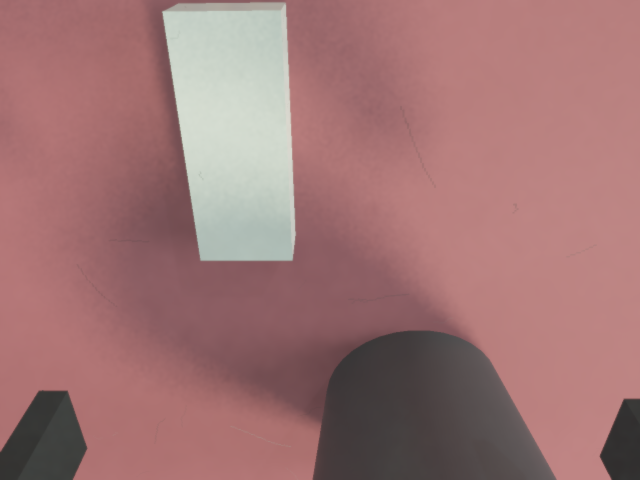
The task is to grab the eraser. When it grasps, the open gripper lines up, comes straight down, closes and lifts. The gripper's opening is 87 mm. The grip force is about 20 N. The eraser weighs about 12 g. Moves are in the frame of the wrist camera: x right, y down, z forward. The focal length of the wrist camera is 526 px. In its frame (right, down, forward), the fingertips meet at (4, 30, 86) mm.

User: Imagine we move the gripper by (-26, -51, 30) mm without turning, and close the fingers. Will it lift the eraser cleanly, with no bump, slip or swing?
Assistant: Yes.
